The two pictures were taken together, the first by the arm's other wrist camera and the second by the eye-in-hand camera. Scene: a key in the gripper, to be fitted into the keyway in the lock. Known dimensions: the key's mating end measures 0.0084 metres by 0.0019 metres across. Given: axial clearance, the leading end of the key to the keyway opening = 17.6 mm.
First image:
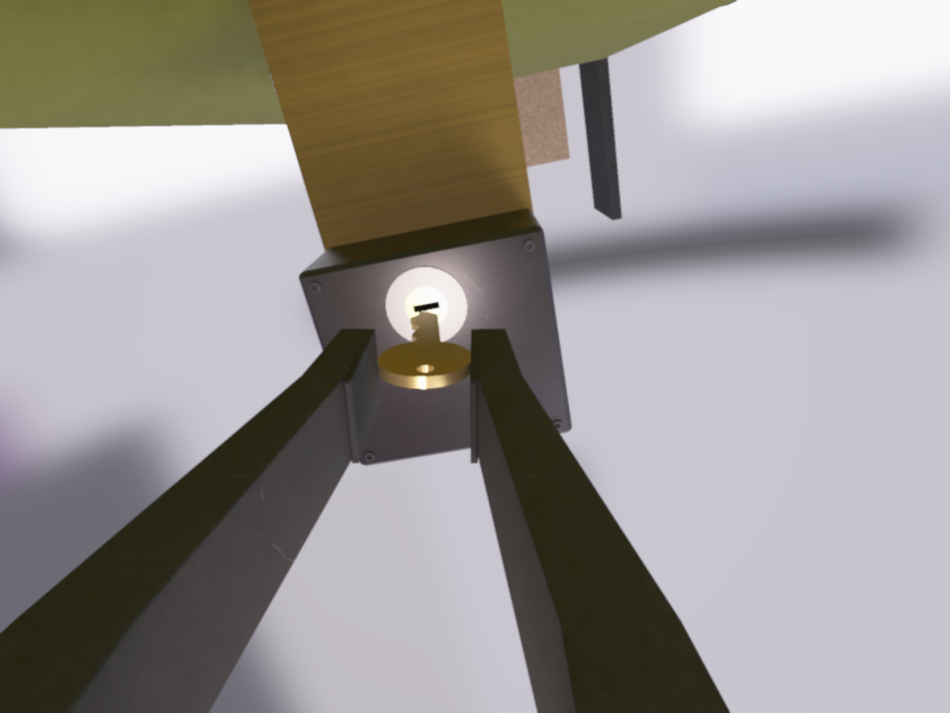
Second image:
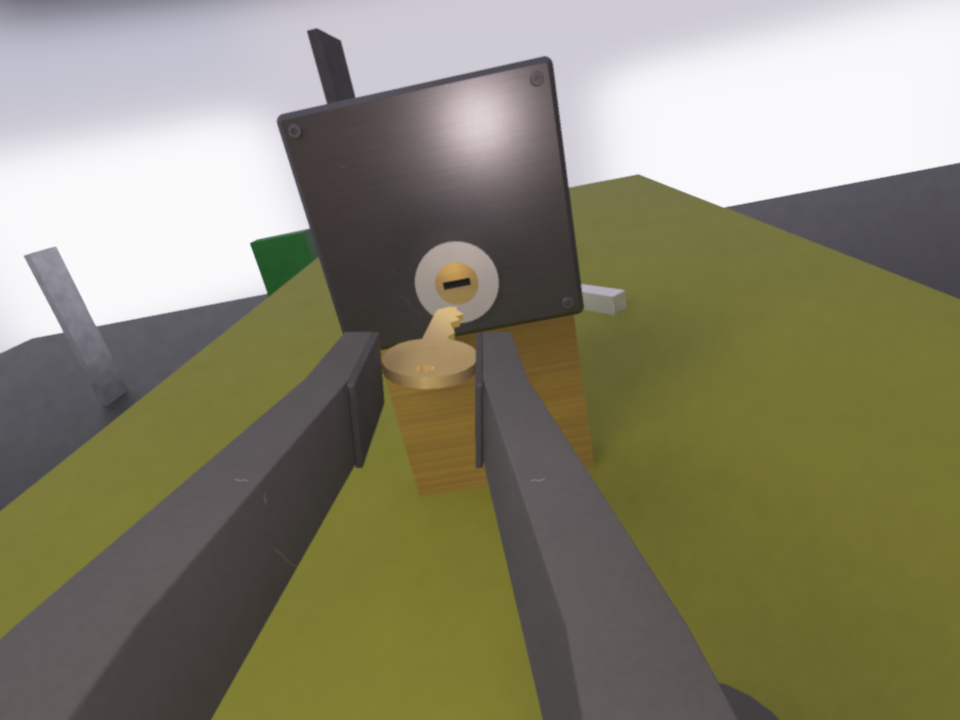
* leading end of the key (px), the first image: (423, 314)
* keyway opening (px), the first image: (426, 307)
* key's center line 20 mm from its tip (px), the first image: (424, 337)
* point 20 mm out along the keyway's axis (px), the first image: (421, 327)
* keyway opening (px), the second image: (456, 283)
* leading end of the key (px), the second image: (452, 310)
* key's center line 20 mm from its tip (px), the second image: (441, 334)
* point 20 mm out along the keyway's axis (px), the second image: (454, 301)
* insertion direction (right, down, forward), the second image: [0.00, -0.40, 0.92]
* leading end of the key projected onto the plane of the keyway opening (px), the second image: (454, 293)
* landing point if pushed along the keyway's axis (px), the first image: (428, 297)

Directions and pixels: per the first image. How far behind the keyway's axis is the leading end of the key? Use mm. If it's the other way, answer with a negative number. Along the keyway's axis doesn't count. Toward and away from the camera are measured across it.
-3

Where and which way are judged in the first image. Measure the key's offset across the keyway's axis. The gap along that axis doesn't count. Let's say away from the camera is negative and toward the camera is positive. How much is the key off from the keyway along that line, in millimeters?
+3 mm

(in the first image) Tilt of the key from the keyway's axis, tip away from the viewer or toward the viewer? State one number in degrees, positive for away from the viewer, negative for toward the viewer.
+2

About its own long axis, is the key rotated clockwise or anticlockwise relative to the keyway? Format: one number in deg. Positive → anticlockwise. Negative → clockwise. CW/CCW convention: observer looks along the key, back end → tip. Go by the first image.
-11

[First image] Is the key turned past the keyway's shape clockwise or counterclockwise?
clockwise

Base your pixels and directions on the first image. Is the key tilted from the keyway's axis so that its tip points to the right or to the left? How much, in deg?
5 degrees left

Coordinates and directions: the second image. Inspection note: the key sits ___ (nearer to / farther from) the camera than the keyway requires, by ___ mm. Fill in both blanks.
Farther from, 3 mm

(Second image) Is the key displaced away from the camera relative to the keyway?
Yes
